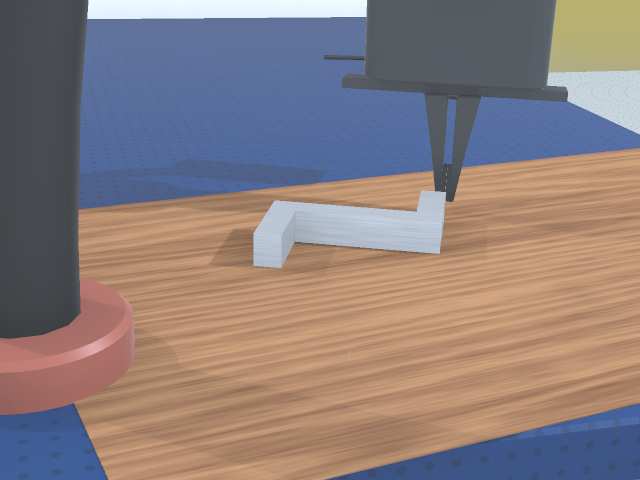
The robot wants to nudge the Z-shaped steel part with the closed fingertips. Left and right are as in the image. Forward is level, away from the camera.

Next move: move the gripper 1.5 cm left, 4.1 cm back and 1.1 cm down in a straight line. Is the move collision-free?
No.
